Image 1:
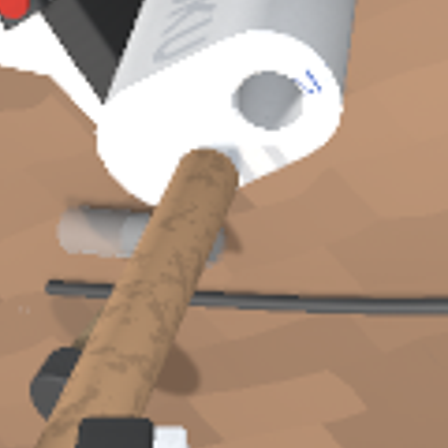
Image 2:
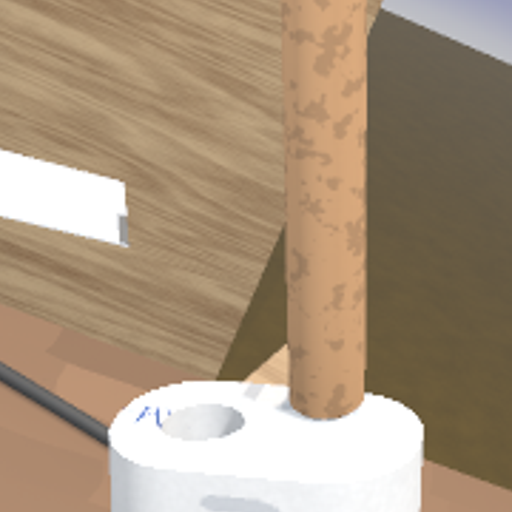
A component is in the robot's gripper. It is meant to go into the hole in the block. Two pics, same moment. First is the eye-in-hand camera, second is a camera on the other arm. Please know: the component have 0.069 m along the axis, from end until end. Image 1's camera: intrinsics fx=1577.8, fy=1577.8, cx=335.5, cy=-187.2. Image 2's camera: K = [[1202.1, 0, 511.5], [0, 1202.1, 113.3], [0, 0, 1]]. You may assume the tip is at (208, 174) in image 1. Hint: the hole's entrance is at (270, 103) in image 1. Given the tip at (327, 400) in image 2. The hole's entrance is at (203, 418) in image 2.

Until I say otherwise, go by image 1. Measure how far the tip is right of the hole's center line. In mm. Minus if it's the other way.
-5.1
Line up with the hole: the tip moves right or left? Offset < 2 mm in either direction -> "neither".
Right
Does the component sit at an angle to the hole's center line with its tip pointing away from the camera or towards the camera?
Away
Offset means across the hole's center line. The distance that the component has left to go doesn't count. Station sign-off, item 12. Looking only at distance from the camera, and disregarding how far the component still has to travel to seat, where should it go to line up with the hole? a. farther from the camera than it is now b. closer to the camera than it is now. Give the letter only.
b
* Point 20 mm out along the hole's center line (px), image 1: (247, 209)
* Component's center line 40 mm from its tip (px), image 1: (110, 385)
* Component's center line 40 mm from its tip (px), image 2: (324, 24)
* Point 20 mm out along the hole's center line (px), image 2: (200, 226)
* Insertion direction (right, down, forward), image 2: [-0.05, 0.97, 0.24]
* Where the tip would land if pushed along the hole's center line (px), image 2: (326, 405)
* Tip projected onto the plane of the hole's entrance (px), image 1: (209, 171)
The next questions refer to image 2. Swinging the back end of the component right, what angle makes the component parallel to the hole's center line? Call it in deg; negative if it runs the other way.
+1
